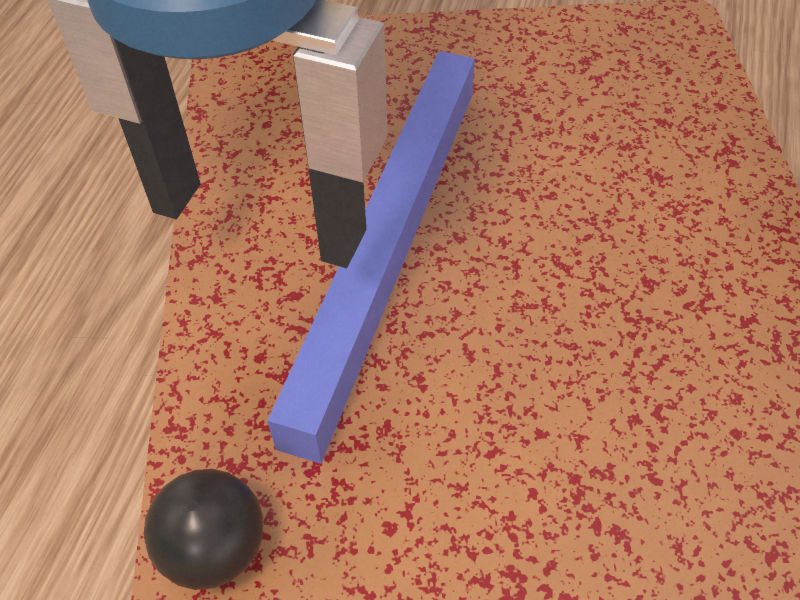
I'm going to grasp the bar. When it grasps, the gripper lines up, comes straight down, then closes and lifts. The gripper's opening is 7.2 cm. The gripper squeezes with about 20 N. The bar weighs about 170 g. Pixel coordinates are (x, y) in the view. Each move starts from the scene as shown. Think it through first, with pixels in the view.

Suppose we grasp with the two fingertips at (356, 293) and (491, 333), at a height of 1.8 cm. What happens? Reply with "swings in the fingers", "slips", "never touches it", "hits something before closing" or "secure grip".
Way in: a finger hits the bar at (328, 289).
Answer: hits something before closing

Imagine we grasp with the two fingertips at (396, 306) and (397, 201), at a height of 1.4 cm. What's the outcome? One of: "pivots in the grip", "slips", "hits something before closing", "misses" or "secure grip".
Way in: a finger hits the bar at (375, 291).
Answer: hits something before closing
